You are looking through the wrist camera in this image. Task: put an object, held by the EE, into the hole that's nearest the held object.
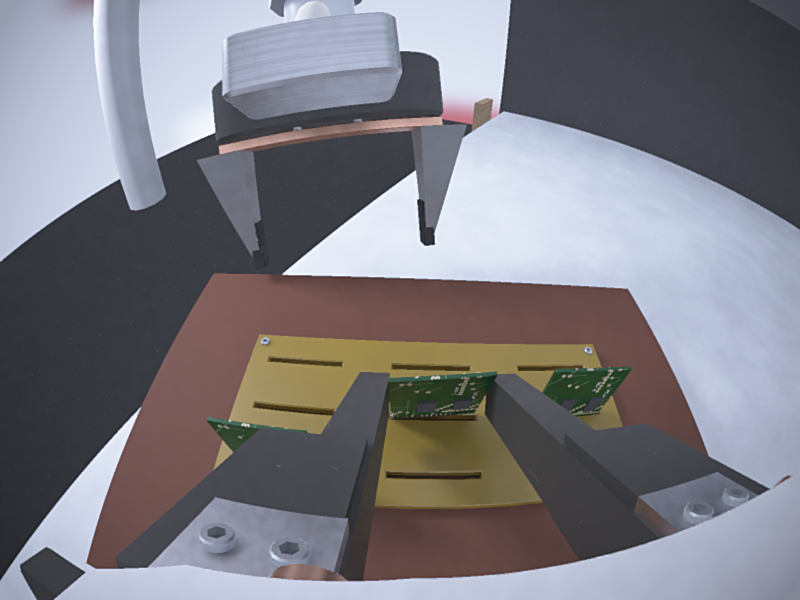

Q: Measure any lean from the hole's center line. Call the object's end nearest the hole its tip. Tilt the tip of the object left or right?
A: Right
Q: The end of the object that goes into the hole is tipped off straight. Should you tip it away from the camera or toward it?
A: toward
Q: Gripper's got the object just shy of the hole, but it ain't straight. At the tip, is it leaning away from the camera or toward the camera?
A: Away
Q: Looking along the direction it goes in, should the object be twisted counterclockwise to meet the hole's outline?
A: No.
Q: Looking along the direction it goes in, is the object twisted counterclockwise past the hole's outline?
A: Yes.
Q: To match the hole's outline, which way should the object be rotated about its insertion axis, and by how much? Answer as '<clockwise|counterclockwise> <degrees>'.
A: clockwise 5
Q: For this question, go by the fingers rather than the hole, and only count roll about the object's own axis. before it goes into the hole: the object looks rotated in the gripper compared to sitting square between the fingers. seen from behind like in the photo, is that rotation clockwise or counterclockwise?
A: counterclockwise
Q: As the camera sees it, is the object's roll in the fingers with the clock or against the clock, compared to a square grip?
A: against the clock
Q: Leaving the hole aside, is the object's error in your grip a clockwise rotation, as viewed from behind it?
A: No
